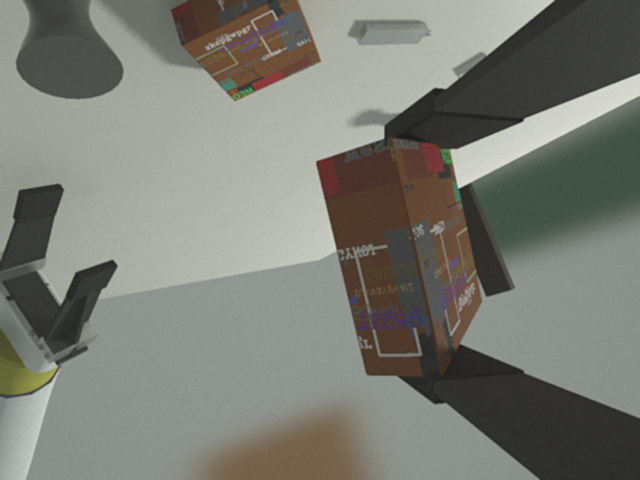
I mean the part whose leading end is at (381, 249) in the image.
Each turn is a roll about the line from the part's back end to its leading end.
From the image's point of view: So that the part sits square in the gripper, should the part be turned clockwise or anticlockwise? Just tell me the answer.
Clockwise

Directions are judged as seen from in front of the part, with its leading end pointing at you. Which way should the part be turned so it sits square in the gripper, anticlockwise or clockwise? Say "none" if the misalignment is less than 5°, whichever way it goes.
Anticlockwise

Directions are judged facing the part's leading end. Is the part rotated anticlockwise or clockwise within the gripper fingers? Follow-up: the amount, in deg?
Clockwise, 11°

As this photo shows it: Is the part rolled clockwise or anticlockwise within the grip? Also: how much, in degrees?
Anticlockwise, 11°
